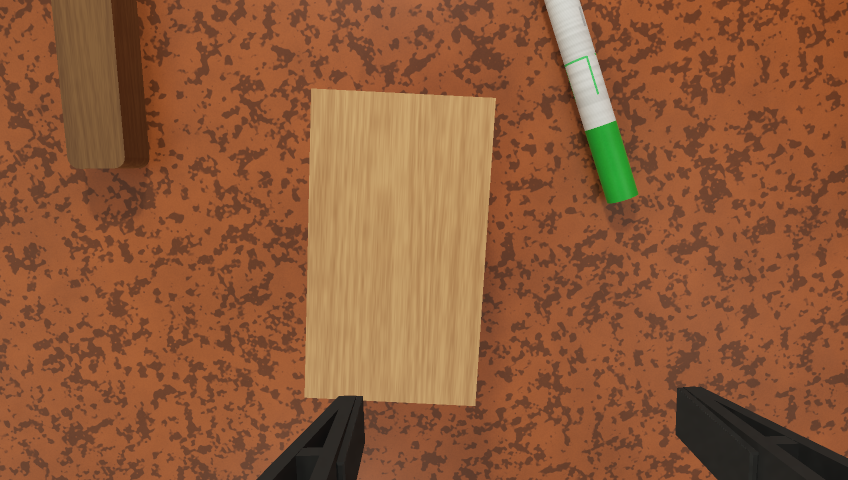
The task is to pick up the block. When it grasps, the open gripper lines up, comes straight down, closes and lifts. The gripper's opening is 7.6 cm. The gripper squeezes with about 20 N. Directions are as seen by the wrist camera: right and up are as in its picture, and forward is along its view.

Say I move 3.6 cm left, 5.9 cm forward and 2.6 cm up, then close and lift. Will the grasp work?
No.

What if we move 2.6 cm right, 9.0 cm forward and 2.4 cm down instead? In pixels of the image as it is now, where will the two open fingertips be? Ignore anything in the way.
[452, 404] and [636, 399]

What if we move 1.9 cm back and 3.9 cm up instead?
[353, 263] and [719, 253]
